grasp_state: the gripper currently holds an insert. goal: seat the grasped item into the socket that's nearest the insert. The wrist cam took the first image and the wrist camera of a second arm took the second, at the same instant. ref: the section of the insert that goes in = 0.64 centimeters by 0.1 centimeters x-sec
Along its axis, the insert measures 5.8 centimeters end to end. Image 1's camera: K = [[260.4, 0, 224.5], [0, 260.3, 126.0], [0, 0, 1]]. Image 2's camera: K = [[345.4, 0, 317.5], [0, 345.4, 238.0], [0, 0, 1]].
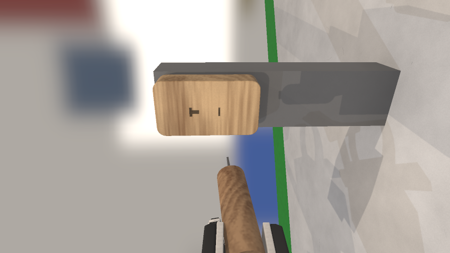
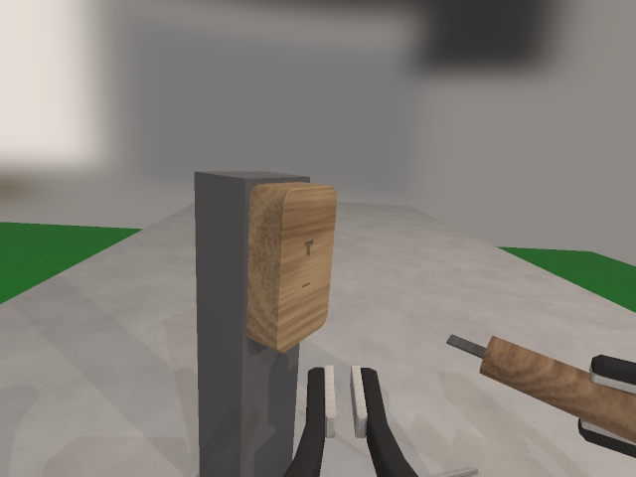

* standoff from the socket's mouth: 69.3 mm
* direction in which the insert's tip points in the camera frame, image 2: [-0.79, -0.26, 0.56]
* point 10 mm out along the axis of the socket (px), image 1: (219, 117)
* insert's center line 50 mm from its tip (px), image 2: (610, 405)

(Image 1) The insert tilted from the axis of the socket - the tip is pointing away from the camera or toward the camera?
toward
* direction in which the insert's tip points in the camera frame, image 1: [-0.10, -0.47, 0.88]
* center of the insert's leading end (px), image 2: (448, 338)
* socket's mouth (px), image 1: (219, 111)
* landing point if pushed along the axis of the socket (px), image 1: (222, 112)
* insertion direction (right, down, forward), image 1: [-0.04, -0.42, 0.91]
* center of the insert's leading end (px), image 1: (227, 161)

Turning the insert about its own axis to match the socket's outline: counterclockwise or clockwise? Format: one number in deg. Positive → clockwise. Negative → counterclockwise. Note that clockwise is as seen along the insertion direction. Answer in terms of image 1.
5

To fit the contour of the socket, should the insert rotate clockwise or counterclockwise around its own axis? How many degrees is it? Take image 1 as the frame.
clockwise, 5°
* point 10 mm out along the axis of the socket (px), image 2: (323, 290)
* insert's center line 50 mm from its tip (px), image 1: (243, 245)
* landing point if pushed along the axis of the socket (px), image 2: (305, 290)

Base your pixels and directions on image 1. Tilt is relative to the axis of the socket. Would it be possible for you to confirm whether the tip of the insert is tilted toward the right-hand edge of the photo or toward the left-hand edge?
It is tilted toward the left-hand edge.

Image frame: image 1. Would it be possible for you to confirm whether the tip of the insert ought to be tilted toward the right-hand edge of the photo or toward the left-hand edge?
It ought to be tilted toward the right-hand edge.

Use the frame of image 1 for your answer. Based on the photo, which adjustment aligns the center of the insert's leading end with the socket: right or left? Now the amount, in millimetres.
left, 2.7 mm

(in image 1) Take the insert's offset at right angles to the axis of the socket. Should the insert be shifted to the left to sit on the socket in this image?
Yes

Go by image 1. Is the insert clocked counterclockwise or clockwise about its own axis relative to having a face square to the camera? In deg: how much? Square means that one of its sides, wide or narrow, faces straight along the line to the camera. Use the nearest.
Unclear from this view: somewhere between 28° clockwise and 2° counterclockwise. A closer look or another angle would help.
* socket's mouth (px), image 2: (306, 285)

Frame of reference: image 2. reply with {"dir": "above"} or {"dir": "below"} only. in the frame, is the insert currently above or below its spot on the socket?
{"dir": "below"}

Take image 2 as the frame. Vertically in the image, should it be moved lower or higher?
Higher
